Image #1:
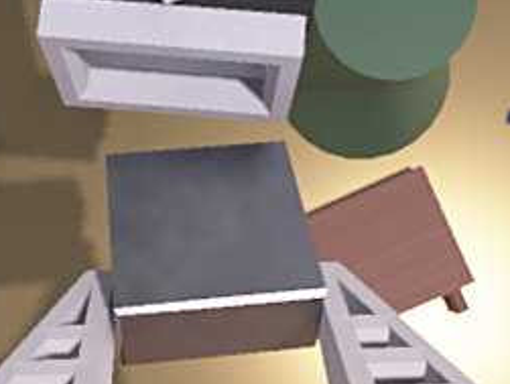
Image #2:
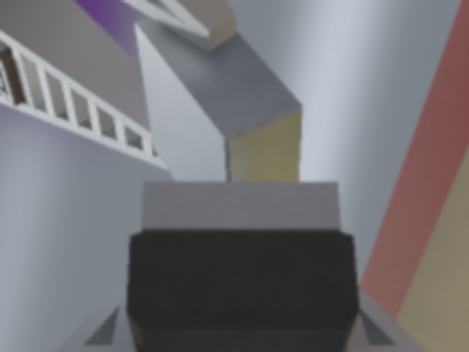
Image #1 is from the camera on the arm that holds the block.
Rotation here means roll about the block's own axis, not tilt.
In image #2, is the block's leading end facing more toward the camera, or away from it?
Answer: toward
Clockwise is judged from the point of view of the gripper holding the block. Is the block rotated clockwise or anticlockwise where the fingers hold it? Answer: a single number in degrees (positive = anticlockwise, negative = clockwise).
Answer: -0.6
